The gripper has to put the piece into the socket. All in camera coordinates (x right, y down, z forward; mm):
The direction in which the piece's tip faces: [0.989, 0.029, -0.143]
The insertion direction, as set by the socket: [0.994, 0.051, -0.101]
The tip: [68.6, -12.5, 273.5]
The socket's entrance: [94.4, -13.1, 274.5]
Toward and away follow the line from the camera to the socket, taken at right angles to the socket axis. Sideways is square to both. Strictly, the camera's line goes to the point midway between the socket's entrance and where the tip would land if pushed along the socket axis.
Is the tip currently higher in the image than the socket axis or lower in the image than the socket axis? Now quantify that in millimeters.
lower, 1.7 mm

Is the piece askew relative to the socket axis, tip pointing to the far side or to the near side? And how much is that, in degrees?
near side, 2°

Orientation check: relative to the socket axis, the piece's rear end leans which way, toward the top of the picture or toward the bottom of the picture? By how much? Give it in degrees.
down, 1°

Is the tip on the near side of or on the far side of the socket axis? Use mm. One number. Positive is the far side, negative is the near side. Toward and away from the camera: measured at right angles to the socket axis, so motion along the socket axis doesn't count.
-3.7
